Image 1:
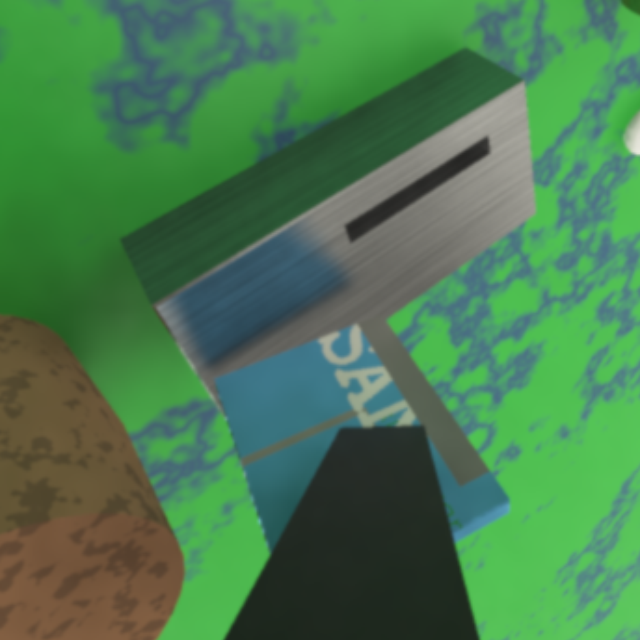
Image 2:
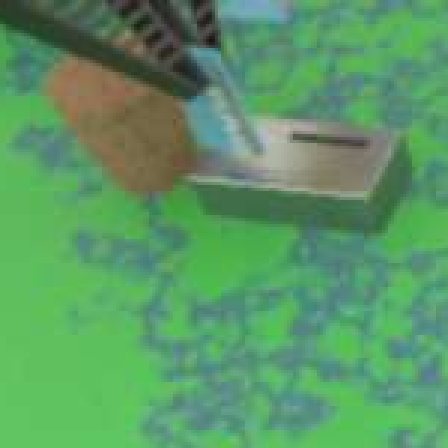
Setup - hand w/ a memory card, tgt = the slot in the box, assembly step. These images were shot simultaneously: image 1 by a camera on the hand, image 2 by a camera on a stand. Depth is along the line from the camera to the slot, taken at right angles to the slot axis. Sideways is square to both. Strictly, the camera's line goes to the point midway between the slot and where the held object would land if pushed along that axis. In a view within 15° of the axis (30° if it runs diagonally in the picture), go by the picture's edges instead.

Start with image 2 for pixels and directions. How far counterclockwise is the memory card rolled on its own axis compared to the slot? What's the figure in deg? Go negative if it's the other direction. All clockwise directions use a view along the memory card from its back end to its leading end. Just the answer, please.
-13

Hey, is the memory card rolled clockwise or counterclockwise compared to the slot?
Clockwise

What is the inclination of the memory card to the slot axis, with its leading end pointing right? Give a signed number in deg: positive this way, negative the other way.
+1

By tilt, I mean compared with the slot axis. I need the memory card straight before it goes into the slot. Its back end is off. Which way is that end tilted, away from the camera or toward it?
Away from the camera.

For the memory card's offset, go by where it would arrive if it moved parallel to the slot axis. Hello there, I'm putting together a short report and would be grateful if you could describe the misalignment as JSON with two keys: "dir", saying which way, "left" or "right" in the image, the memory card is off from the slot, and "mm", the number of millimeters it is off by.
{"dir": "left", "mm": 27}

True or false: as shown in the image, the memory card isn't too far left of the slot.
False

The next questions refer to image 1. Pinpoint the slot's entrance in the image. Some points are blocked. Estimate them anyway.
(422, 187)

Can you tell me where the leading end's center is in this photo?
(302, 349)

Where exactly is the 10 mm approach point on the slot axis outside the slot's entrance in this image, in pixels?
(465, 224)

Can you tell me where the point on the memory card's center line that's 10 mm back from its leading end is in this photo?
(329, 402)

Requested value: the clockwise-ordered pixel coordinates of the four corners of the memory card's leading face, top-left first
(213, 377), (381, 313), (382, 324), (216, 389)

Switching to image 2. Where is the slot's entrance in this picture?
(328, 140)

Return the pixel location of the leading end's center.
(234, 150)

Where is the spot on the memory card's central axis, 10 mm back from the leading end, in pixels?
(219, 119)

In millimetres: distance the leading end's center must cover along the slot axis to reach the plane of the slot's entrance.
3 mm

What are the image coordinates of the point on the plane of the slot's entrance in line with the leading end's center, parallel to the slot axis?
(238, 158)

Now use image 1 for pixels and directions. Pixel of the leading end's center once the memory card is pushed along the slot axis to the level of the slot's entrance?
(293, 335)

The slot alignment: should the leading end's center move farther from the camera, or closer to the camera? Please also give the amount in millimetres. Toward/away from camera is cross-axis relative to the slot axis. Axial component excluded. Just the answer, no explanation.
4 mm closer

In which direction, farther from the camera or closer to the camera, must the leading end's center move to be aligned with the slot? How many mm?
4 mm closer

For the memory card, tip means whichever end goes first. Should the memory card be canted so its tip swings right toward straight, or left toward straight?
Left

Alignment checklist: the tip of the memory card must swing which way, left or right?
left
